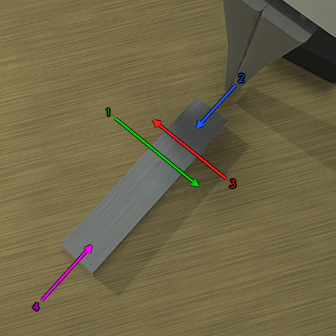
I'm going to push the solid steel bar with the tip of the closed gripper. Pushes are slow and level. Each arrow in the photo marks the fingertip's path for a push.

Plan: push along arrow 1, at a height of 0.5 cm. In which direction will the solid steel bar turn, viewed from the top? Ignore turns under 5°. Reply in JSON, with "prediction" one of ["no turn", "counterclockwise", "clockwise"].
{"prediction": "clockwise"}
